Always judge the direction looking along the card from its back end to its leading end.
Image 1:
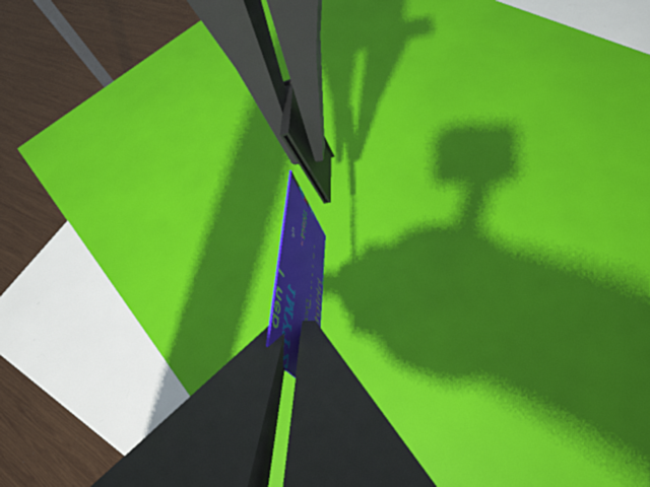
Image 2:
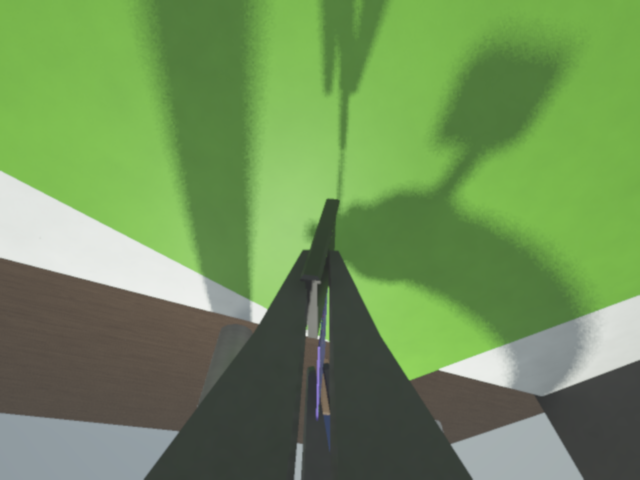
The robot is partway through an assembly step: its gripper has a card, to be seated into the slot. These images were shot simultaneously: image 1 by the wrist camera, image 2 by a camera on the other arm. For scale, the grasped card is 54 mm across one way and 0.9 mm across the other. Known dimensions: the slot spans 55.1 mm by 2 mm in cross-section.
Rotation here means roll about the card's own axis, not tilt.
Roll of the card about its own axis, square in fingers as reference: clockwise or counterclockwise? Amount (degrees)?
counterclockwise, 19°

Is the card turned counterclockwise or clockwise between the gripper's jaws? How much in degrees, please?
counterclockwise, 19°
